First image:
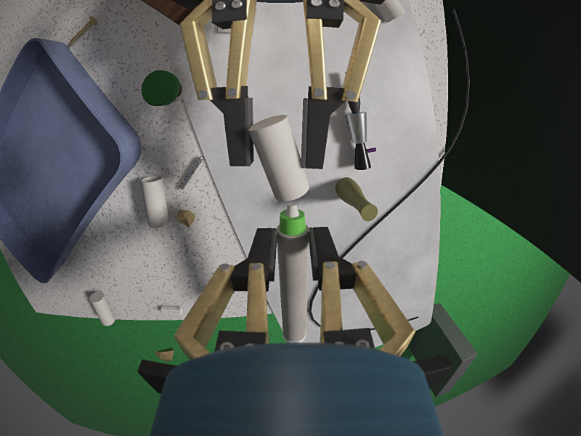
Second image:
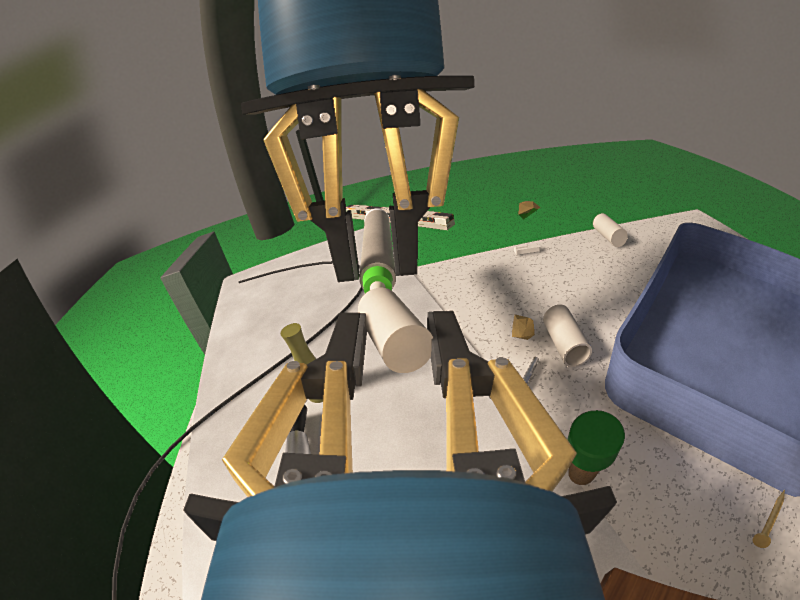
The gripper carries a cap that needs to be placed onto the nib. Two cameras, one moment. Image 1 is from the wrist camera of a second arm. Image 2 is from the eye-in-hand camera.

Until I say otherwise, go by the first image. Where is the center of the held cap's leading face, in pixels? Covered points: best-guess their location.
(291, 191)
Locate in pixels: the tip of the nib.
(292, 204)
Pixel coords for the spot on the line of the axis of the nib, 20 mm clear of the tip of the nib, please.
(291, 170)
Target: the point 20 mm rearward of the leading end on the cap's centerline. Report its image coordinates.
(280, 160)
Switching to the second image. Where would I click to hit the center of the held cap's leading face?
(378, 307)
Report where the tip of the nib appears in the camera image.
(377, 294)
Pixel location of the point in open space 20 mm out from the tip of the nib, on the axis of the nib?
(378, 316)
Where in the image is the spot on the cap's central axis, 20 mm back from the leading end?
(391, 325)
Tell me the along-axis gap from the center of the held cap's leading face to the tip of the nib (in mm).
6
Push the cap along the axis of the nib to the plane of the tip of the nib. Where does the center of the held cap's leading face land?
(378, 301)
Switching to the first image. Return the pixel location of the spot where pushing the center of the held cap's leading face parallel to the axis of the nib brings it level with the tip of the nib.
(292, 201)
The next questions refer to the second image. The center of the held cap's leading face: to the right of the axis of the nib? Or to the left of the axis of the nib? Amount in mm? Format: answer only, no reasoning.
0 mm
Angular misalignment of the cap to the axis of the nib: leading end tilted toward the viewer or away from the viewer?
Away
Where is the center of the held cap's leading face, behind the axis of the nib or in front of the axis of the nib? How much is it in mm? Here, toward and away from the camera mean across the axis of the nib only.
4 mm behind
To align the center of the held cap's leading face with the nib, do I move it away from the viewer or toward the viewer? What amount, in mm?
4 mm toward
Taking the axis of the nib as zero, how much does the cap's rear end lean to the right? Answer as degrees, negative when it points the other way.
15
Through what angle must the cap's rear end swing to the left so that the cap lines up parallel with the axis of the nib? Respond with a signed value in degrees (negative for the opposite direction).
15
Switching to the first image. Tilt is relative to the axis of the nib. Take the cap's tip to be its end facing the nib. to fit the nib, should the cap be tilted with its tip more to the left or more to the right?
left
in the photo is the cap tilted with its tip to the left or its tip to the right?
right
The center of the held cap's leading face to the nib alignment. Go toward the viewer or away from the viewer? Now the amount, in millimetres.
4 mm toward
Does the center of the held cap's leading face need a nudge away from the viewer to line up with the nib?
No
